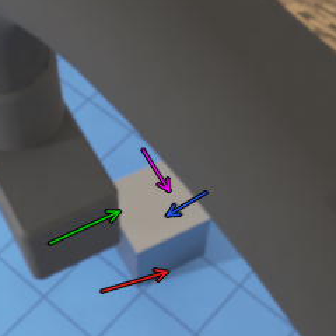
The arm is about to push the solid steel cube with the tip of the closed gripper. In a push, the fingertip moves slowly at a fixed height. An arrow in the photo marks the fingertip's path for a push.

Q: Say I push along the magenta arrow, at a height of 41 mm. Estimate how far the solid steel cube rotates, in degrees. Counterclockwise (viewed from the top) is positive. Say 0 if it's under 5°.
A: -21
